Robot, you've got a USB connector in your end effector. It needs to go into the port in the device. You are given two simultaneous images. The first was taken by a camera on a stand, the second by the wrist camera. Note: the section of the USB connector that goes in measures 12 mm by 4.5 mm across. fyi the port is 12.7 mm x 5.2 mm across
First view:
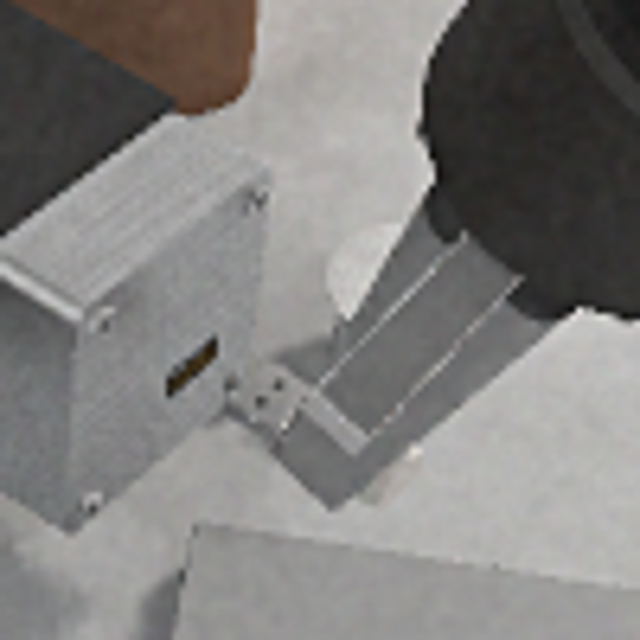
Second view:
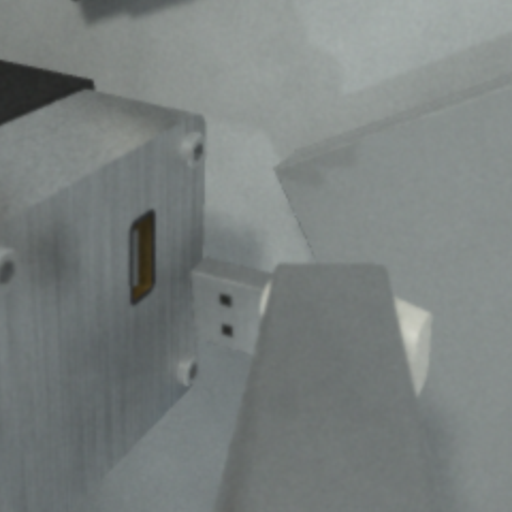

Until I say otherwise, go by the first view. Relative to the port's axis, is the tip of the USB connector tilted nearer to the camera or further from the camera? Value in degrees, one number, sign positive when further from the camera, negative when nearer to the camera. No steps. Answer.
-1
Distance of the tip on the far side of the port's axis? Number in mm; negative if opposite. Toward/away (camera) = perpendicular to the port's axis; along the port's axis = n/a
-4.2
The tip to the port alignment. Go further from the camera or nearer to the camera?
further
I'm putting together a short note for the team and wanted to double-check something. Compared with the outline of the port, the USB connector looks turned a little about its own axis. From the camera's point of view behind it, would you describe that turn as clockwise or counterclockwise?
Counterclockwise
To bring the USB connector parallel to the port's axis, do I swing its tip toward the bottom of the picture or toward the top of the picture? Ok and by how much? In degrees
up, 1°
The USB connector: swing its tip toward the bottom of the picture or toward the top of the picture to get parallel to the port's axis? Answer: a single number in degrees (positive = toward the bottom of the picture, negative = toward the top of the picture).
-1
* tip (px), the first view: [245, 386]
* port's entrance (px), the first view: [191, 367]
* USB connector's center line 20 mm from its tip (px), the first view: [335, 441]
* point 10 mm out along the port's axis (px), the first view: [235, 394]
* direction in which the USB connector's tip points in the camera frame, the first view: [-0.81, -0.45, 0.38]
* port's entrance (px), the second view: [142, 257]
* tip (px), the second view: [199, 297]
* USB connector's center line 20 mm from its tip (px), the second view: [324, 331]
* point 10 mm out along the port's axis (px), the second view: [199, 273]
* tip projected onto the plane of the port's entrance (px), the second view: [126, 276]
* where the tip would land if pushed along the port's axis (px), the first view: [189, 352]
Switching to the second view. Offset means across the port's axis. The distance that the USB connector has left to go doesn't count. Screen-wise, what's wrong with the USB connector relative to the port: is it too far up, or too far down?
It's too far down on the screen.
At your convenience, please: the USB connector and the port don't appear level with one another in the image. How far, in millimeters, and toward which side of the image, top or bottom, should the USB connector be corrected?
Toward the top, 3.4 mm
